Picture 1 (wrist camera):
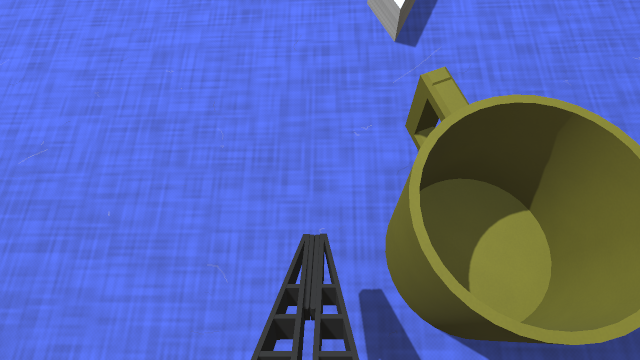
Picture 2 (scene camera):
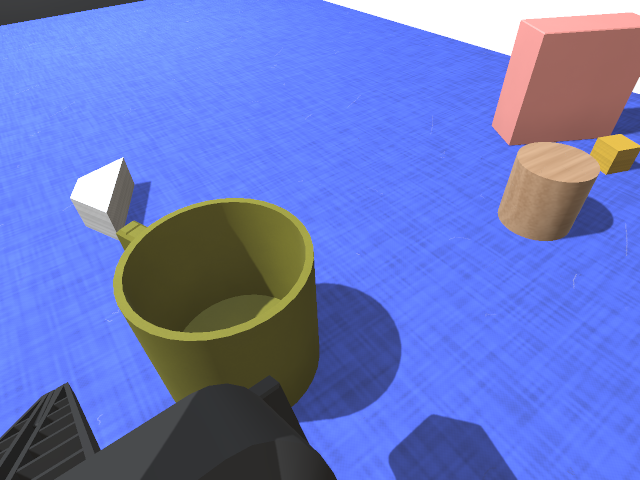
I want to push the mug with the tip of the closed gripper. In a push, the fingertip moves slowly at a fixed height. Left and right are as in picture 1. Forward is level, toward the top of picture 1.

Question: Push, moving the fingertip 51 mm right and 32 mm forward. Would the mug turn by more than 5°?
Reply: Yes.
